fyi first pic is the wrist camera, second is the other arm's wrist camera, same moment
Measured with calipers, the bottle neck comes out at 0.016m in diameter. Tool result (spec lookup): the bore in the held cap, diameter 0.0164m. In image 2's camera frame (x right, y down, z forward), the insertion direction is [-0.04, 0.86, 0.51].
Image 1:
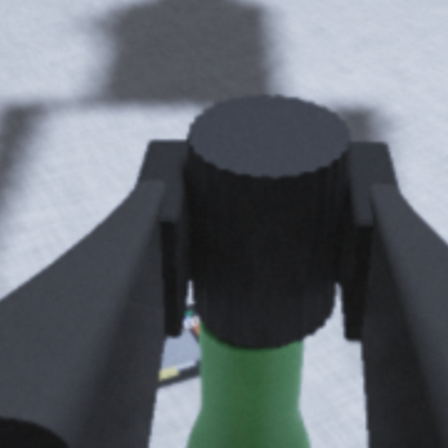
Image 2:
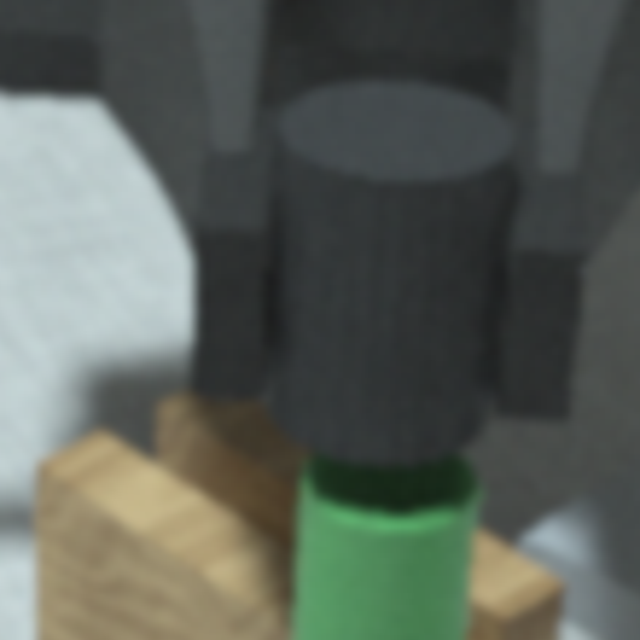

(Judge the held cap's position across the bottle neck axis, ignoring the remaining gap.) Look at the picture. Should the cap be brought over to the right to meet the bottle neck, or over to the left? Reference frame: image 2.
right
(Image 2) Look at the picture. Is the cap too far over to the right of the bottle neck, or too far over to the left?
left
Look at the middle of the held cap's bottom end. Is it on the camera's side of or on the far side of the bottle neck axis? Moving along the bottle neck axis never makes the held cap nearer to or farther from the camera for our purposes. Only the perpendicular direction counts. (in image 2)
far side
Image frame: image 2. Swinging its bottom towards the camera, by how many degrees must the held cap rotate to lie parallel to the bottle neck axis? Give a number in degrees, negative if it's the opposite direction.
-3
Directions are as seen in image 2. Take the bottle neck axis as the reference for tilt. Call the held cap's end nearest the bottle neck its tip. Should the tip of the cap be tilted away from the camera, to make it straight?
Yes
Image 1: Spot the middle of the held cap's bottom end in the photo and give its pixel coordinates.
[263, 298]
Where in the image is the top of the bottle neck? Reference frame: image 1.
[252, 315]
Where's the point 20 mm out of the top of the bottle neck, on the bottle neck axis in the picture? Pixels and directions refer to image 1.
[255, 202]
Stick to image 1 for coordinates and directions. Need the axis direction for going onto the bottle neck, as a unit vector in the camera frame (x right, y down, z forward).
[0.03, 0.92, 0.39]
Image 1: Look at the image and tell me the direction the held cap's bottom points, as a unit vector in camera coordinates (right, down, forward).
[0.03, 0.90, 0.43]
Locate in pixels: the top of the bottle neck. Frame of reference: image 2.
[391, 475]
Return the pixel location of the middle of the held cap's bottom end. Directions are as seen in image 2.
[378, 406]
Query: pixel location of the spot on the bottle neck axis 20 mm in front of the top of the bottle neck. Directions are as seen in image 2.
[405, 283]
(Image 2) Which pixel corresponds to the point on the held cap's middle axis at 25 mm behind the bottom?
[394, 154]
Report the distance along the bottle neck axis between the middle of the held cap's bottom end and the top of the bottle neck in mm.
5.5 mm
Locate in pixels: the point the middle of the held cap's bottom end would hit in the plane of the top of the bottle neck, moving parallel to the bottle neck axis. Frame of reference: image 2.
[375, 457]
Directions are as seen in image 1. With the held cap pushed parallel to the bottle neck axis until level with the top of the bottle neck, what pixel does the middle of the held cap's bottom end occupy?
[262, 327]
